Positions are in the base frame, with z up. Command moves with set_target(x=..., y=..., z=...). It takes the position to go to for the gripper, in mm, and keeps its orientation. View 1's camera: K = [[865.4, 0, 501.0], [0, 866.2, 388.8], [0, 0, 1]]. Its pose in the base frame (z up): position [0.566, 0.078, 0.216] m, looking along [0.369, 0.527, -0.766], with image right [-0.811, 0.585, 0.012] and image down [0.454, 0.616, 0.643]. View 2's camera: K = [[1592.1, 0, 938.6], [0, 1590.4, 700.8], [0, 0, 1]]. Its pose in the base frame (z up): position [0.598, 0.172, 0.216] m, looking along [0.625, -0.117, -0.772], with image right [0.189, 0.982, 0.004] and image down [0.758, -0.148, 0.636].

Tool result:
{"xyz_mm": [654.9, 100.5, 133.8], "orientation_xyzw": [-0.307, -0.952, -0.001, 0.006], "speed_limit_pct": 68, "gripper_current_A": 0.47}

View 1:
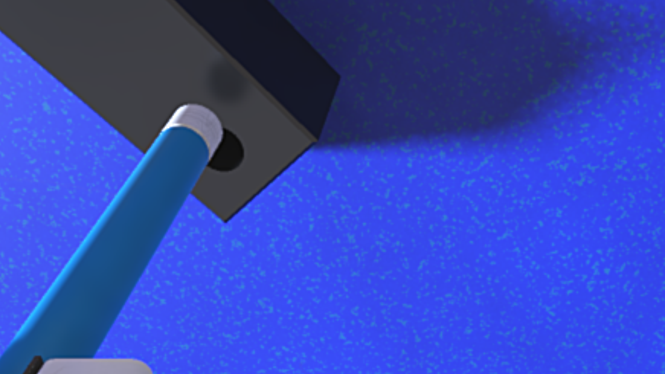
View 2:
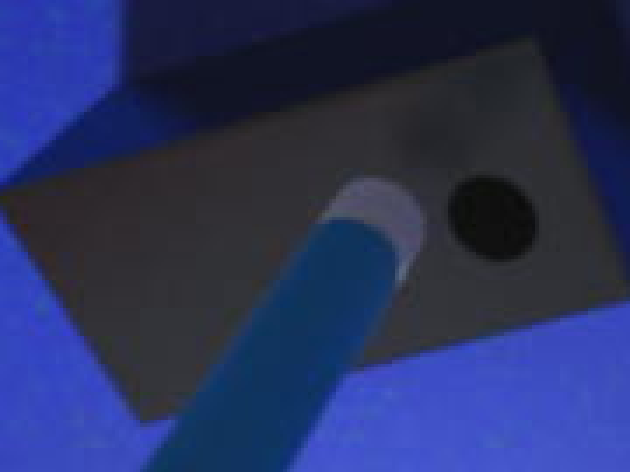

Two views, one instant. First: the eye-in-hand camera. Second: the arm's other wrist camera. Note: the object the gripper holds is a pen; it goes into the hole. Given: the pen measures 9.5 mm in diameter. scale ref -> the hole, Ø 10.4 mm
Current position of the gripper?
[654.9, 100.5, 133.8]
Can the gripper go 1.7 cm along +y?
set_target(x=654.9, y=117.5, z=133.8)
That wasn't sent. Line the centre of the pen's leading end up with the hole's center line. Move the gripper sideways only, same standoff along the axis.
set_target(x=661.2, y=108.2, z=133.8)
